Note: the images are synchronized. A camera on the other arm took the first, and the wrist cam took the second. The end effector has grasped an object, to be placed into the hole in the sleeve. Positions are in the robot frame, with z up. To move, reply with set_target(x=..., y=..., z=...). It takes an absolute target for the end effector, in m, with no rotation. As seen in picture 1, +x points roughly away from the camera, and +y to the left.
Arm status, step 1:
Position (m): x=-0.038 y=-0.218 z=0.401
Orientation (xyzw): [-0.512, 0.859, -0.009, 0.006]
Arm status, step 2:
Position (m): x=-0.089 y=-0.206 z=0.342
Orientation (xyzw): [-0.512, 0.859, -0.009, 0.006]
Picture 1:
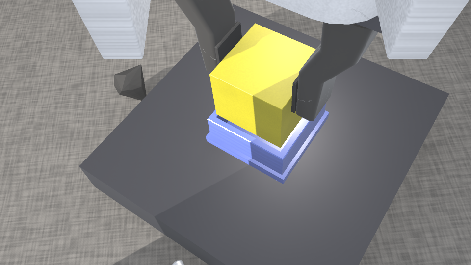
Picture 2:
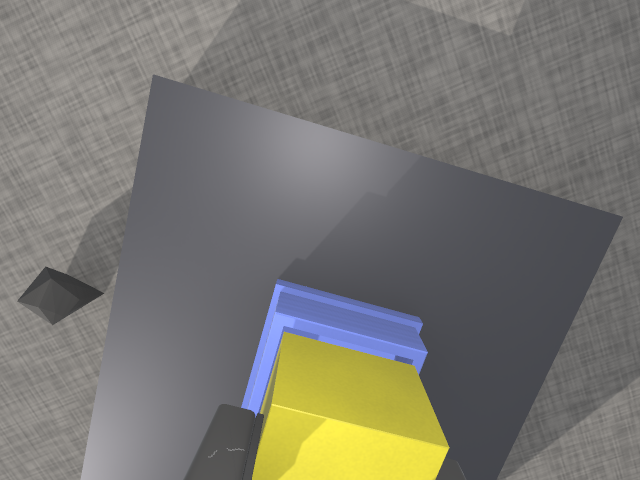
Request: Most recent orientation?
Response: [-0.512, 0.859, -0.009, 0.006]
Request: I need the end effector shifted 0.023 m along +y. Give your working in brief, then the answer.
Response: Now at x=-0.089 y=-0.206 z=0.342
Move by x=0.000 y=0.023 z=0.000
x: -0.089 + 0.000 = -0.089
y: -0.206 + 0.023 = -0.183
z: 0.342 + 0.000 = 0.342
Answer: set_target(x=-0.089, y=-0.183, z=0.342)
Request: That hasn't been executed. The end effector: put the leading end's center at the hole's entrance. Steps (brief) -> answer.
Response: Now at x=-0.089 y=-0.206 z=0.342
Move by x=0.000 y=0.000 z=-0.002
x: -0.089 + 0.000 = -0.089
y: -0.206 + 0.000 = -0.206
z: 0.342 - 0.002 = 0.340
Answer: set_target(x=-0.089, y=-0.206, z=0.340)
